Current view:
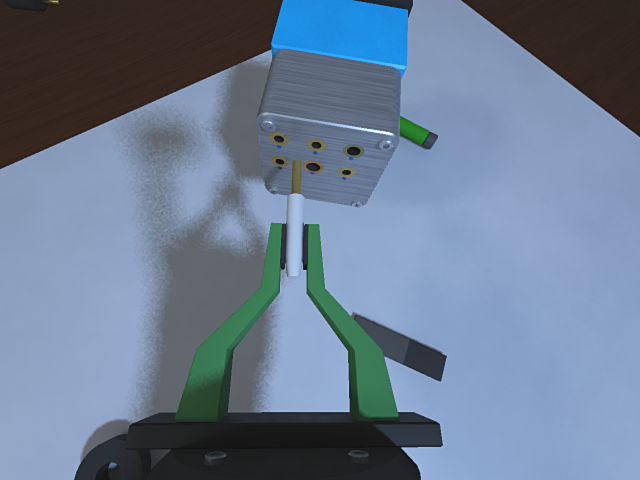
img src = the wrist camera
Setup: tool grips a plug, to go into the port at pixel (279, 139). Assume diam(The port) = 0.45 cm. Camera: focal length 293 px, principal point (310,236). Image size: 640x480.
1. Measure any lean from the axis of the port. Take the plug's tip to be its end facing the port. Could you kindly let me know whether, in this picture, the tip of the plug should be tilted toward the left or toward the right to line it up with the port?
The tip should be tilted toward the right.
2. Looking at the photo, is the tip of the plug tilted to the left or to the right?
To the left.
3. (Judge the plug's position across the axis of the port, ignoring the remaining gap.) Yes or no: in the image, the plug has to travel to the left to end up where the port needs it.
Yes
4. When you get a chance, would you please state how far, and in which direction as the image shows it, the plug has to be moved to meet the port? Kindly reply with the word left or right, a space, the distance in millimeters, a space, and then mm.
left 9.5 mm
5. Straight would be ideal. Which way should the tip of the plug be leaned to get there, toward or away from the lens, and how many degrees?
Toward the lens, 2.6°
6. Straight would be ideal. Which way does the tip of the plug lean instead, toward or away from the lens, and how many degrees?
Away from the lens, 2.6°
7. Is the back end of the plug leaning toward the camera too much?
Yes
